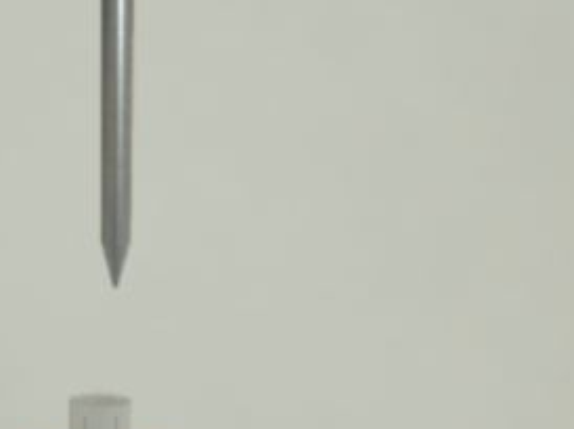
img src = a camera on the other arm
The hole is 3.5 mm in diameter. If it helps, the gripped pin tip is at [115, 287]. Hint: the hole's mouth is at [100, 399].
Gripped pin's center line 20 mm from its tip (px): [116, 74]
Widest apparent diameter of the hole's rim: 33 px
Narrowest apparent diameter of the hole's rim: 7 px
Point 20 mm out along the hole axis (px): [103, 201]
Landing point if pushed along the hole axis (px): [113, 396]
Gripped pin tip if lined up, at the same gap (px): [102, 288]
